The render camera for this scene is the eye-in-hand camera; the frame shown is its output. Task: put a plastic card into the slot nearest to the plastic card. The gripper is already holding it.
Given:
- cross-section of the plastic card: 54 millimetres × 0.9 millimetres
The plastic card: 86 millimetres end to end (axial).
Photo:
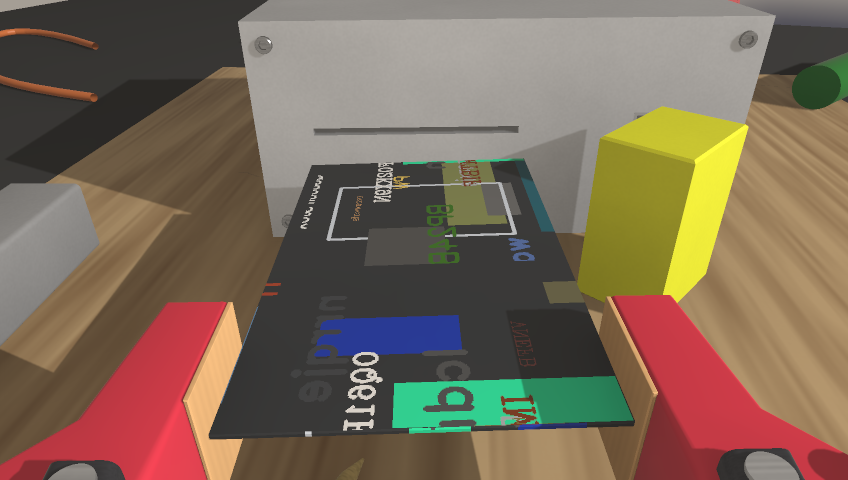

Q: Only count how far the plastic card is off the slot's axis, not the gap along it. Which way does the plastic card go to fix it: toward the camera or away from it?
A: Toward the camera, 4.4 mm.
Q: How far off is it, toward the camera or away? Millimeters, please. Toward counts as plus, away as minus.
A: -4.4 mm
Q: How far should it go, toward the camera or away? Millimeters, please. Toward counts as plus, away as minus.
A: +4.4 mm
